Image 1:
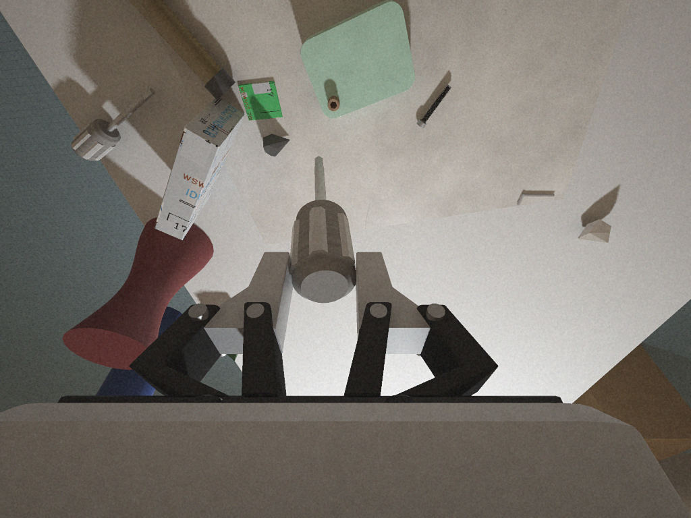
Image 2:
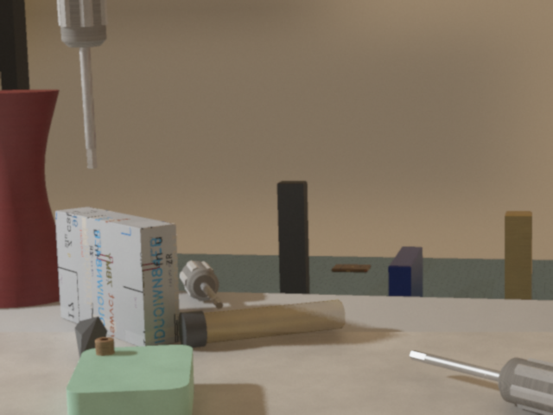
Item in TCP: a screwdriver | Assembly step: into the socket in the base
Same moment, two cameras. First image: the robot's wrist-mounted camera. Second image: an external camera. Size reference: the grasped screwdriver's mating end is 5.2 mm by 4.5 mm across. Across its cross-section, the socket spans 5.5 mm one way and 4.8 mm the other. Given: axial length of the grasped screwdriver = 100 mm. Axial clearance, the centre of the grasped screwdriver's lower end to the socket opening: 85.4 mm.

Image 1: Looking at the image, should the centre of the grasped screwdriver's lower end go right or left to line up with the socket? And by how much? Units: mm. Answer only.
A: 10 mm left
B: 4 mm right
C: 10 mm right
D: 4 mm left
B
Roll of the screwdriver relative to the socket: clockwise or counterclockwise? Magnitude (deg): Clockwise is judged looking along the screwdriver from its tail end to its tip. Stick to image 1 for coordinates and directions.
Hard to tell from this view: probably between 41° clockwise and 7° clockwise. I'd look again from closer, or from another side.
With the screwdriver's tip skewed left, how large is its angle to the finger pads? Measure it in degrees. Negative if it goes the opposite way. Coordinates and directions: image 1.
5
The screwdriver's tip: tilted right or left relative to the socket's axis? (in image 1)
Left
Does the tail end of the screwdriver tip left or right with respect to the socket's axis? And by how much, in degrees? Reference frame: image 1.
Right, 5°
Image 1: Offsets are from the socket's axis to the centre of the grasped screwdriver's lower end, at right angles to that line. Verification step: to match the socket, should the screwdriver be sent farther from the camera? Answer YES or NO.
NO
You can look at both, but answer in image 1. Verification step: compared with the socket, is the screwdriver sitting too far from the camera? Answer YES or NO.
YES
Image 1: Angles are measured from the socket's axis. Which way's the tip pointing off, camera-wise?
Away from the camera.
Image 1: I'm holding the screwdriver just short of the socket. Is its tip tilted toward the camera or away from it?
Away from the camera.
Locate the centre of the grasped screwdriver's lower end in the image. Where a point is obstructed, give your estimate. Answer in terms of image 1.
(318, 160)
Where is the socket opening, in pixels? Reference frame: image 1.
(333, 105)
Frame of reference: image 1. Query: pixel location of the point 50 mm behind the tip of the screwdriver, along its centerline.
(321, 205)
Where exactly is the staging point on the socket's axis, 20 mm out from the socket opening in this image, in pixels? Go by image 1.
(332, 113)
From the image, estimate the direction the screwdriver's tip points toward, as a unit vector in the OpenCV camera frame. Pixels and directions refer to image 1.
[-0.09, -0.66, 0.75]
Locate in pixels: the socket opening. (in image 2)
(104, 339)
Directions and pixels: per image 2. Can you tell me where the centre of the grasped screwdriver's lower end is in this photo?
(92, 167)
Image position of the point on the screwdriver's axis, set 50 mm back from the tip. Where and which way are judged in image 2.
(86, 66)
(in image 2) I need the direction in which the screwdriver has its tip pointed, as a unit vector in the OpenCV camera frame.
[0.02, 0.97, 0.24]
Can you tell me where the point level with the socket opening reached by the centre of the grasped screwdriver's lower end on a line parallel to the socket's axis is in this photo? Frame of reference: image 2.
(101, 336)
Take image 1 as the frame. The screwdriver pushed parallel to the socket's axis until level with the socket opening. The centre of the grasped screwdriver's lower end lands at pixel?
(327, 111)
